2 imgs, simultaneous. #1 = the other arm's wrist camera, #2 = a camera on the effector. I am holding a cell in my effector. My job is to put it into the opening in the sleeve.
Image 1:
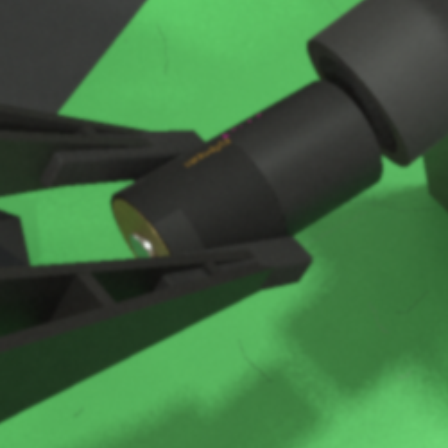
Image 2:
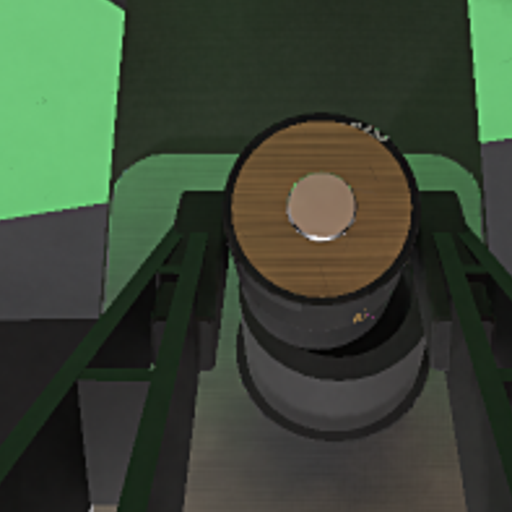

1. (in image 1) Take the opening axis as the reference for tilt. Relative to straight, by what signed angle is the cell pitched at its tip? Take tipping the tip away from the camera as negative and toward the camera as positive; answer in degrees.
-13°
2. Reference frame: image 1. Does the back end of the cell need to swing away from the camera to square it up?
Yes
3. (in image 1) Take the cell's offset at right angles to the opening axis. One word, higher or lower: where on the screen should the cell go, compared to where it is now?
higher
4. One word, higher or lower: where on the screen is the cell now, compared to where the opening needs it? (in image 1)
lower
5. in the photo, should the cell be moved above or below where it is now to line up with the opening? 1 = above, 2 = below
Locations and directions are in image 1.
1
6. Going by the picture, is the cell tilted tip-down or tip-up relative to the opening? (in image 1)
tip-down
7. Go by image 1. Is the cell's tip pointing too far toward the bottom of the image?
Yes
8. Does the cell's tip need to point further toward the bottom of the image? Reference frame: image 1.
No
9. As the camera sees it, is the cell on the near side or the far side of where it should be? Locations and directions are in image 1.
the near side
